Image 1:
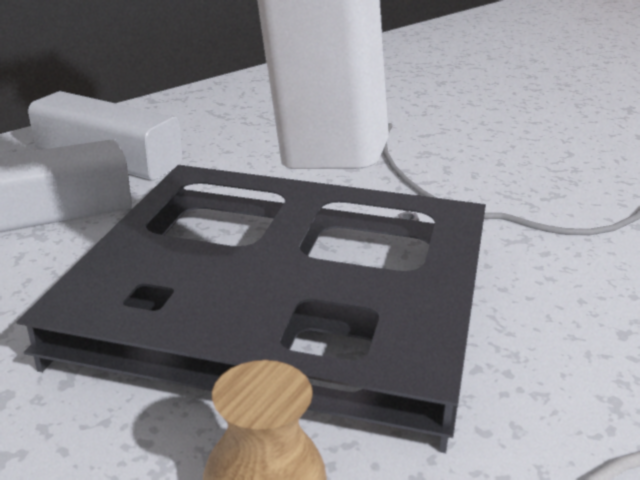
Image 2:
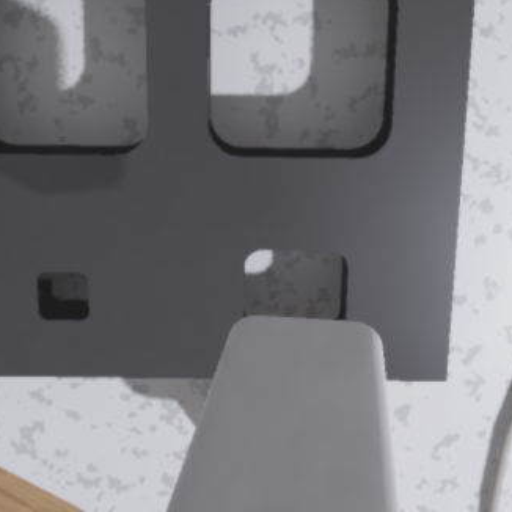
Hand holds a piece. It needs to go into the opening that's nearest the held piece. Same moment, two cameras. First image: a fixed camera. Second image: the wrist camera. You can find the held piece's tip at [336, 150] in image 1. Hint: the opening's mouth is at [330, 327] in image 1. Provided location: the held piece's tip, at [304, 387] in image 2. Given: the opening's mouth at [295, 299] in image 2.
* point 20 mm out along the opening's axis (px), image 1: [331, 291]

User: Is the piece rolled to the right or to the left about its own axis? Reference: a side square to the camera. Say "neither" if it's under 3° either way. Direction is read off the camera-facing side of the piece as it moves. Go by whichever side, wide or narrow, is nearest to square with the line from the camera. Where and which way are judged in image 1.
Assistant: left
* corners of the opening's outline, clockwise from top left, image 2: [244, 249], [349, 251], [345, 347], [243, 346]
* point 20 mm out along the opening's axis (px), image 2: [298, 323]
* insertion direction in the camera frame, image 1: [-0.02, 0.86, 0.51]

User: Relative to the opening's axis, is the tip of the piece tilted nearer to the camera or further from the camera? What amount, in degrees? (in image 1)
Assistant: nearer, 2.2°

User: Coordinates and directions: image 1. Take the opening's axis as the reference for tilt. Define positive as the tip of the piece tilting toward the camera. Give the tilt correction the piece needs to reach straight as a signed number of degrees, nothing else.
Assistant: -2.2
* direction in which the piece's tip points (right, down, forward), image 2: [0.13, -0.18, 0.97]
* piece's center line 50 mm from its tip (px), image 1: [323, 27]
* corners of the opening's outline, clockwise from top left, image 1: [300, 296], [382, 309], [365, 363], [275, 347]
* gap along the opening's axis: 81.0 mm
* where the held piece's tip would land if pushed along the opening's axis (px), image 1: [331, 310]
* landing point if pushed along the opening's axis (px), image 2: [289, 267]

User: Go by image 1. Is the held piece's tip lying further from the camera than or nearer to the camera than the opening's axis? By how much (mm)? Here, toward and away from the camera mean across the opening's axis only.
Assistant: further, 13.4 mm

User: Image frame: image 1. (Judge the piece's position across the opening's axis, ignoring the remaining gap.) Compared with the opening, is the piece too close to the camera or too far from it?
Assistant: Too far
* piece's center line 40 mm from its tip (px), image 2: [292, 495]
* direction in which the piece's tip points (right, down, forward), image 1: [0.11, 0.88, 0.47]

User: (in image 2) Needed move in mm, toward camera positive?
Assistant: -13.4 mm

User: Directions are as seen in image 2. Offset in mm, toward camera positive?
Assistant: 13.4 mm

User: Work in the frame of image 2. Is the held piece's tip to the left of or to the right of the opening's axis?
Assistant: left
